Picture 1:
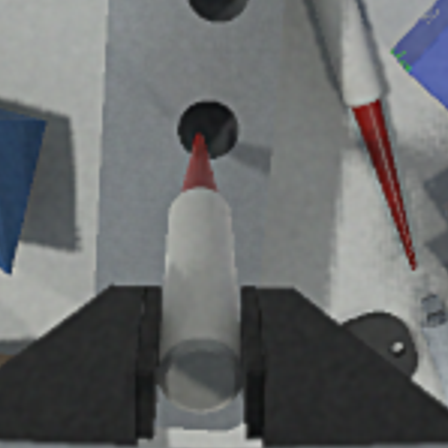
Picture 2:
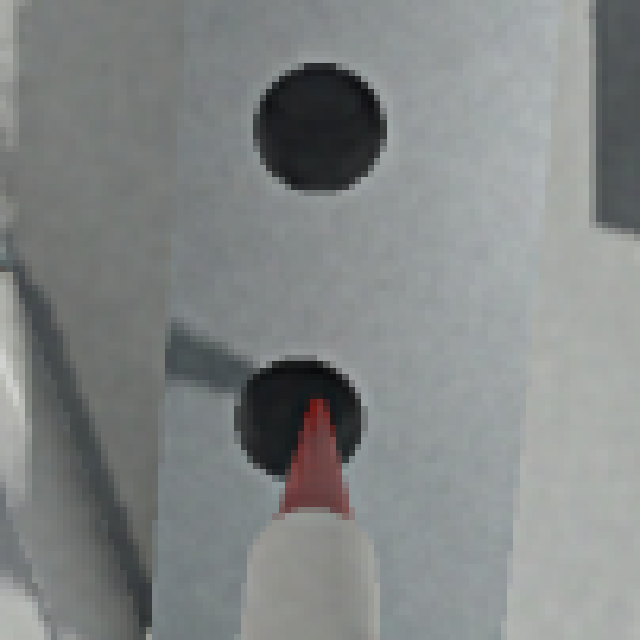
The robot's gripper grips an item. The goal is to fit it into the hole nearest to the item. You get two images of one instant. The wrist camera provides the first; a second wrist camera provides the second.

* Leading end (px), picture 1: (199, 137)
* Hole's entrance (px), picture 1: (208, 130)
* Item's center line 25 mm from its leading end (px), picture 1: (199, 177)
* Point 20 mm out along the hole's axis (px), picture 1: (208, 160)
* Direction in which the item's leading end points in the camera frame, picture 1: [0.00, -0.19, 0.98]
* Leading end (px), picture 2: (318, 407)
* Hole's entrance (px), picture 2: (299, 420)
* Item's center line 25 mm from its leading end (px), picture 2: (315, 489)
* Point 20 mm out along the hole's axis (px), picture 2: (297, 485)
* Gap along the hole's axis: 0.4 mm
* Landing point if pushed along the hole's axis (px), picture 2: (318, 406)
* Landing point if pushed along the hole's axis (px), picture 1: (199, 136)
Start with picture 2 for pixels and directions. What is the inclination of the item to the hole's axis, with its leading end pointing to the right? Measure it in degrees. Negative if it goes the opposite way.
1
